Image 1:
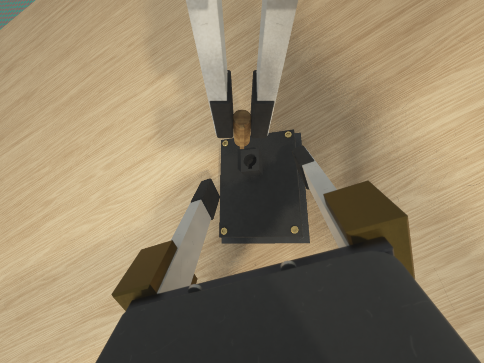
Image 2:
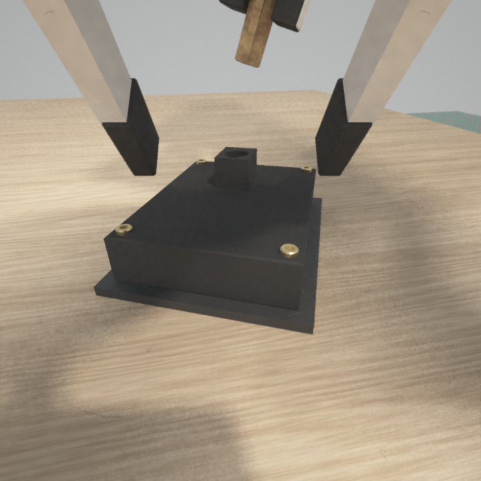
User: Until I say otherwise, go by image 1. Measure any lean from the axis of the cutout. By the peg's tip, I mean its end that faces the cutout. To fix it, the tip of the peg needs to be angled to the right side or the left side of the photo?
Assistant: It needs to be angled to the right side.
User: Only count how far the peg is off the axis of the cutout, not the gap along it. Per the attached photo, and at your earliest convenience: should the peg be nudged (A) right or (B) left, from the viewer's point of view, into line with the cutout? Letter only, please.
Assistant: B
